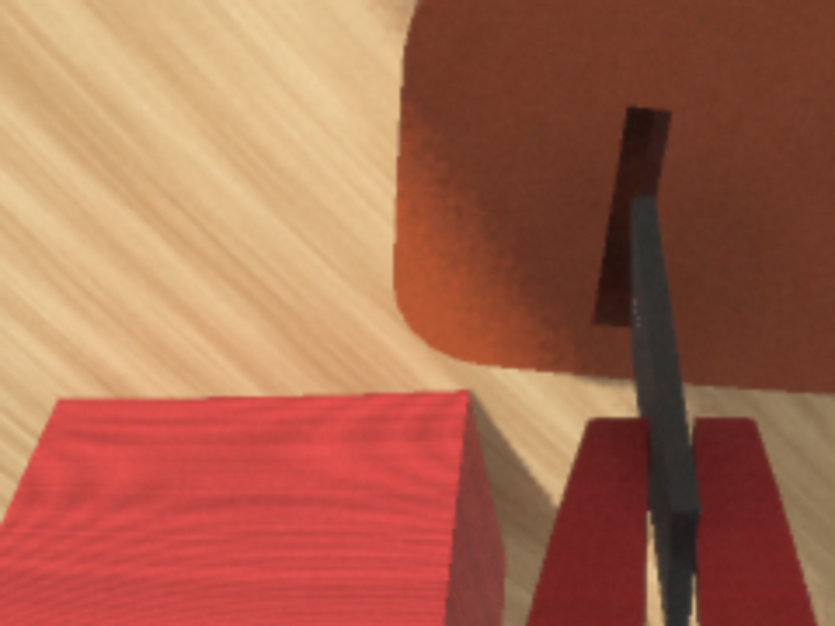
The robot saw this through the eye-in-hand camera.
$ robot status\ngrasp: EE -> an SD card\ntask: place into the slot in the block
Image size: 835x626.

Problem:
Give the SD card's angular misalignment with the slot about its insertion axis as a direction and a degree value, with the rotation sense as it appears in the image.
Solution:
anticlockwise 9 deg
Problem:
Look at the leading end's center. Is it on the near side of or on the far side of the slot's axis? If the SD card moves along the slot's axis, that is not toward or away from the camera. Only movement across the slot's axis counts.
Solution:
far side
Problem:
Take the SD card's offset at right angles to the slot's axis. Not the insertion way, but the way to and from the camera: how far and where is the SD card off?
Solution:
4.0 mm too far from the camera
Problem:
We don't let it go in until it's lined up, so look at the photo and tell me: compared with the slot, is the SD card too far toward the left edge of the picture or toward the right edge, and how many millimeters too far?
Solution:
Toward the right edge, 0.9 mm
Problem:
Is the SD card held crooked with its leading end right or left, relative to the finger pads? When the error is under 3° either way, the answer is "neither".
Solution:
left
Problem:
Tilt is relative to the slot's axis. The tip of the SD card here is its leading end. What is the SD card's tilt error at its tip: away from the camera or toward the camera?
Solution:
The tip is off by 11° toward the camera.
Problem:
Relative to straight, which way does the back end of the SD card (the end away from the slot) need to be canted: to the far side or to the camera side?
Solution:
Camera side
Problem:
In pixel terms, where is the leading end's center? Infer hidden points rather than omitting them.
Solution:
[642, 283]
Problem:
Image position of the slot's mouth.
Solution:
[629, 224]
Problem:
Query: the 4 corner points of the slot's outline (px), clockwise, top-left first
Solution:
[627, 105], [672, 111], [631, 327], [591, 324]
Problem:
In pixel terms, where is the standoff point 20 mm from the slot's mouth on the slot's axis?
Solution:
[635, 362]
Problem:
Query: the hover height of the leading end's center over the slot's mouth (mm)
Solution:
4.3
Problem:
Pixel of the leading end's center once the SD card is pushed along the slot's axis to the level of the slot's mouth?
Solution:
[640, 256]
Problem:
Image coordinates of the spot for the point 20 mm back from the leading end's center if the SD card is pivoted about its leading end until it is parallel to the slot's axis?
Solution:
[650, 431]
